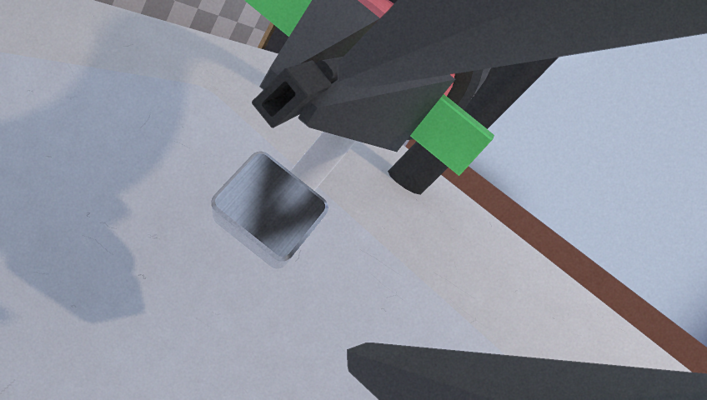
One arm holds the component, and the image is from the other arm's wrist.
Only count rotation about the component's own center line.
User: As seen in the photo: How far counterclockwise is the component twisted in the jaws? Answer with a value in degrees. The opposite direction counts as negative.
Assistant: -14
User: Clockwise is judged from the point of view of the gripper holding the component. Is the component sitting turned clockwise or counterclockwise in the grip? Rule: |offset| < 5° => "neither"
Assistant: counterclockwise
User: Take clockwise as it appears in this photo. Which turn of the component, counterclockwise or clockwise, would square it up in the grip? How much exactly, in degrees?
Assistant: counterclockwise, 14°
